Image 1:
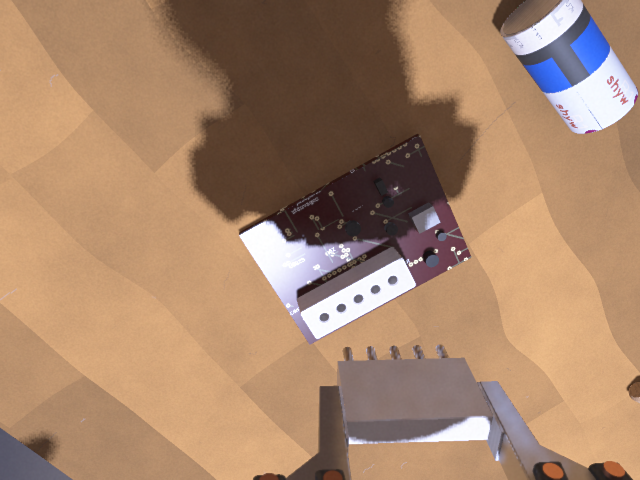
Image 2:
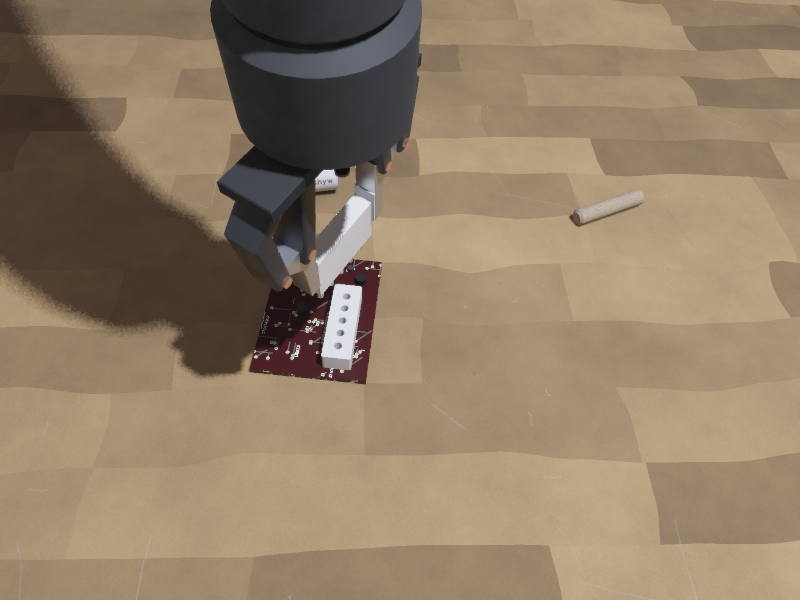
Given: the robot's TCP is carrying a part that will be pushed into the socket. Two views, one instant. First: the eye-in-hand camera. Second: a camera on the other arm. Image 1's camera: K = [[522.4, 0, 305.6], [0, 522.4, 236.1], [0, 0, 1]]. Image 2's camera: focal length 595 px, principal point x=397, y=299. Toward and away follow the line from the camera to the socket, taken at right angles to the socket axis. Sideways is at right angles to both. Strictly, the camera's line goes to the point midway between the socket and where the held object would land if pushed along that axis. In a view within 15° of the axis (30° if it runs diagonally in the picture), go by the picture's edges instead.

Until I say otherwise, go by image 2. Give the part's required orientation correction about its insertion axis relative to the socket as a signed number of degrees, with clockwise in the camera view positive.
-27°
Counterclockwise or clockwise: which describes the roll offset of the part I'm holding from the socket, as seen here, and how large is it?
Clockwise, 27°.
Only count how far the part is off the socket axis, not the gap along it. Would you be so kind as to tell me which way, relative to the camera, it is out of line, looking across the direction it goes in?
Away from the camera
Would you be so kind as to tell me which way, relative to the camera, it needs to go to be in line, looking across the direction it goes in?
Toward the camera
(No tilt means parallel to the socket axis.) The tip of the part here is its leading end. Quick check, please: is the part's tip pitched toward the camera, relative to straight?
No
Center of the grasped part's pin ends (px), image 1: x=393, y=349
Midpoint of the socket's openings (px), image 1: x=358, y=299
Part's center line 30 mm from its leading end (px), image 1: x=413, y=414
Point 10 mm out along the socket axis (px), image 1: x=365, y=311
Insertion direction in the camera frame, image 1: [-0.16, -0.38, 0.91]
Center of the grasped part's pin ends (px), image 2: x=340, y=271
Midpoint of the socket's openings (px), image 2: x=342, y=320
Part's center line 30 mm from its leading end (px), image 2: x=337, y=236
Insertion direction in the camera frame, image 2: [-0.05, 0.58, 0.81]
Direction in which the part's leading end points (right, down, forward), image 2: [-0.04, 0.47, 0.88]
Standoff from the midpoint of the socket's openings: 39 mm
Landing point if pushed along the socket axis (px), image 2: x=342, y=315
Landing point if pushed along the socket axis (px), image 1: x=364, y=295
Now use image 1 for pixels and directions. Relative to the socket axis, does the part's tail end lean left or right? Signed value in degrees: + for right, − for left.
-7
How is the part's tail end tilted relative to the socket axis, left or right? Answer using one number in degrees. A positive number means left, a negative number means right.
+7
